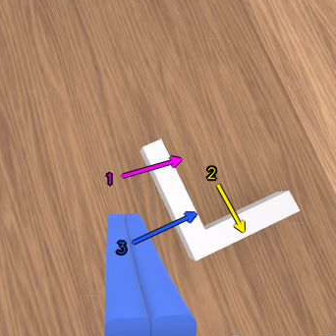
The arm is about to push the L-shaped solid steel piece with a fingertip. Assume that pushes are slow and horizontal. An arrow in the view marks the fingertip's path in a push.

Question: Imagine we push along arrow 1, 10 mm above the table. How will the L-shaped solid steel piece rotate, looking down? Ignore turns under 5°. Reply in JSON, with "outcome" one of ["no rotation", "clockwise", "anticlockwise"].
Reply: {"outcome": "clockwise"}
